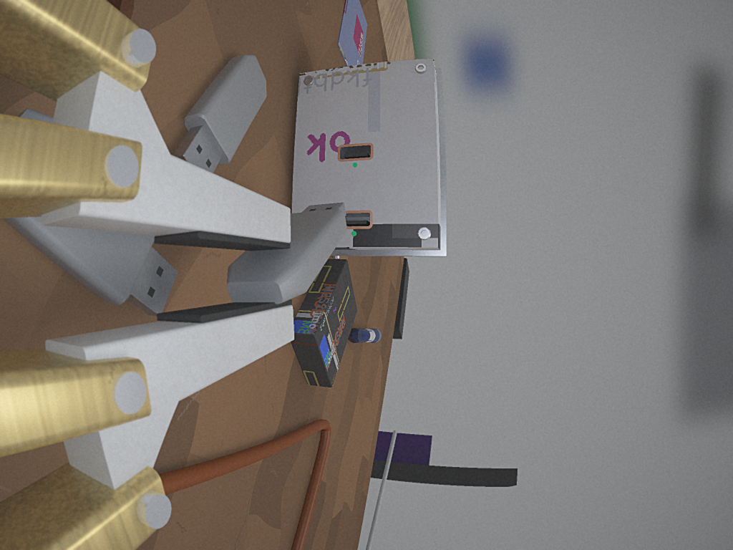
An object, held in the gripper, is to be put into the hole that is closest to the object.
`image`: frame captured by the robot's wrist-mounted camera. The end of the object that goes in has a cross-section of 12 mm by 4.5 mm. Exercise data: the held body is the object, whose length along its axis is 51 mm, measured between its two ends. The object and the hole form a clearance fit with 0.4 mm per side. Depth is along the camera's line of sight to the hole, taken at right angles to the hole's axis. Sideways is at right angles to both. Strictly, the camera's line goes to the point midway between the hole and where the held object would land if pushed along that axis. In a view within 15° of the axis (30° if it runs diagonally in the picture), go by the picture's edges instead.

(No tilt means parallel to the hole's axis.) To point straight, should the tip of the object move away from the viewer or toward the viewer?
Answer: toward
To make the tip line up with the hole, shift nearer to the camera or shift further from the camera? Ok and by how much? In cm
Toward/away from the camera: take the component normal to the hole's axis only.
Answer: 0.1 cm nearer
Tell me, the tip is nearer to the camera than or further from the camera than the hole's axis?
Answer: further
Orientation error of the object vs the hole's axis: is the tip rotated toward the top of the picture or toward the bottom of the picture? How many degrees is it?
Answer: 24° up
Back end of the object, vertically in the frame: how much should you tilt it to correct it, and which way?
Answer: 24°, up
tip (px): (327, 210)
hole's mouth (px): (354, 219)
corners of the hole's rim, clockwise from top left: (338, 213), (370, 212), (370, 226), (338, 226)
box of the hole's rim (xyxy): [338, 212, 370, 226]
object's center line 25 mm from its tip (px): (299, 241)
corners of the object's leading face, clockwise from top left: (308, 205), (344, 202), (346, 215), (311, 218)
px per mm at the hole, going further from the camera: 2.4
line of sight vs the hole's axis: 18°
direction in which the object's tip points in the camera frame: [0.20, -0.47, 0.86]
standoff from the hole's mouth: 2.8 cm
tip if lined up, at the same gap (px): (330, 208)
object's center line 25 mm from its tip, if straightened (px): (294, 196)
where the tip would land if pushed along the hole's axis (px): (351, 220)
